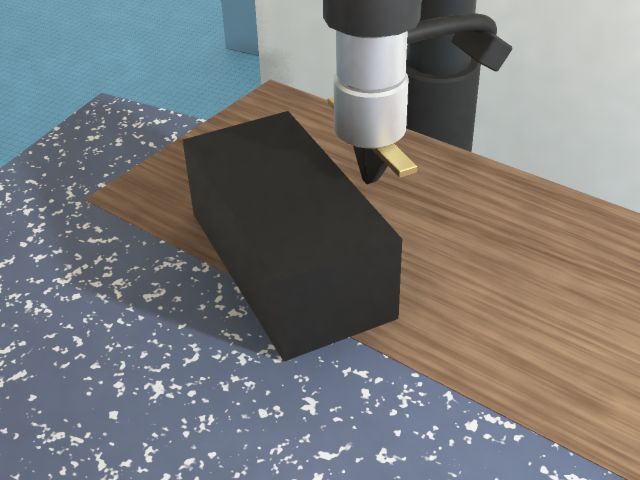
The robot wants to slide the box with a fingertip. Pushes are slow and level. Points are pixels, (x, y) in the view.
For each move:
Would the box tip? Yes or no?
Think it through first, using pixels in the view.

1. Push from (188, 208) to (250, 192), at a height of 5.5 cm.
Center of mass: (286, 225)
The push is 5.5 cm up, and the edge of the base is 5.4 cm past the center of mass.
Tipping takes table friction over about 1.0, and most tables have less.
Answer: No
